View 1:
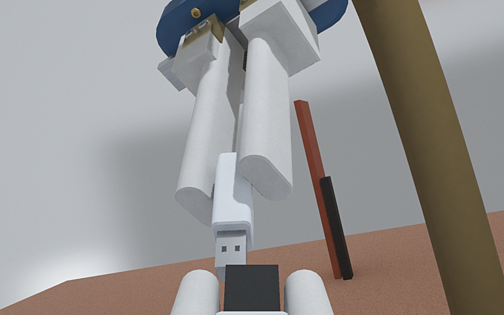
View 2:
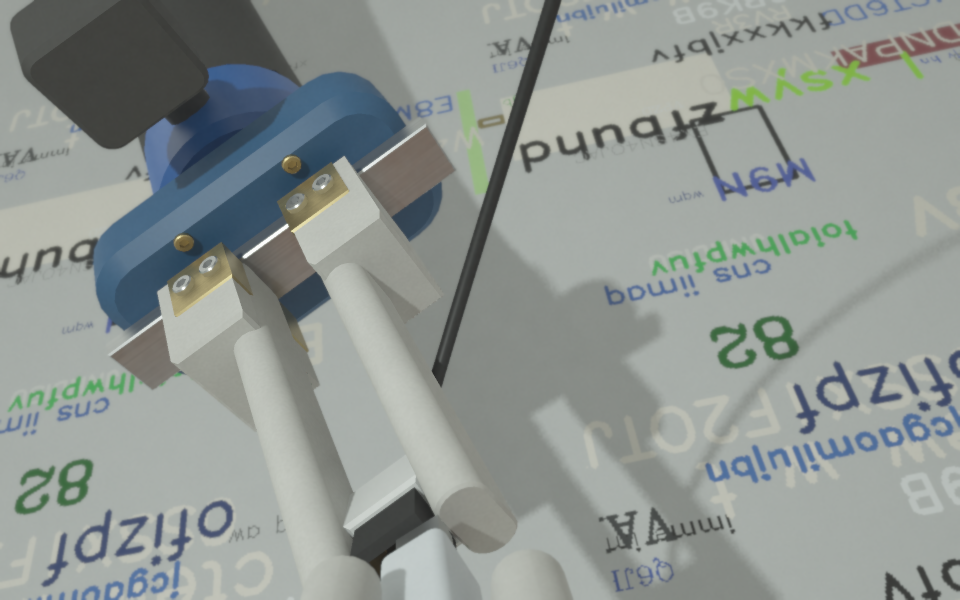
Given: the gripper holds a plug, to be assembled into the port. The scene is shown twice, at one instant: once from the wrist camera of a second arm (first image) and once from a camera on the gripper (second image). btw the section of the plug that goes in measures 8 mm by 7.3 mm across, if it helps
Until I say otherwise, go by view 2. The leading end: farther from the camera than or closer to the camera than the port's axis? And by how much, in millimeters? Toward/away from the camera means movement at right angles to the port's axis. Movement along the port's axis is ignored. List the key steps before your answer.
View 2: leading end at (428, 544), port at (404, 565)
View 1: leading end at (231, 275), port at (251, 278)
Let g be the gap along the axis, d the offset away from view 2's camera, and s the offset to the right in view 2
s ≈ 4.0 mm
In view 2 it looks -3.3 mm out along the axis: 0.4 g + 0.92 d - 0.03 s = -3.3
In view 1 it looks 0.7 mm out along the axis: 0.85 g - 0.43 d - 0.3 s = 0.7
Solving: g = 0.4 mm, d = -3.6 mm
So: Closer, 3.6 mm
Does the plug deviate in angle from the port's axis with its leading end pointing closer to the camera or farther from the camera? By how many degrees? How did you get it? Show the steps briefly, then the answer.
Leading end at (428, 544)
10 mm back along its center line: (430, 570)
If it were straight, that would be at (429, 569)
The difference has a component of 1.0 px farther from the camera
At about 6.26 px/mm, that's 1.0 / 6.26 = 0.2 mm
Its back end leans asin(0.2 / 10) = 1° that way, so its leading end points closer to the camera
So: Closer, 1°
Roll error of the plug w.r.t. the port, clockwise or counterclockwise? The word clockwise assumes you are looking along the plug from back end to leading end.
Clockwise
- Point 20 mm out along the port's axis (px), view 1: (251, 217)
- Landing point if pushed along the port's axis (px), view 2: (428, 543)
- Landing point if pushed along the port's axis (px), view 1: (231, 276)
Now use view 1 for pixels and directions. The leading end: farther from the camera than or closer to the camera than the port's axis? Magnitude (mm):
Closer, 0.5 mm
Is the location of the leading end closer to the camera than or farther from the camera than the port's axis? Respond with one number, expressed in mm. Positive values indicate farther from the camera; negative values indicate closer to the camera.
-0.5
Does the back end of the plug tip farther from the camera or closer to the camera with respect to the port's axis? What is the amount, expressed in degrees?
Farther, 1°
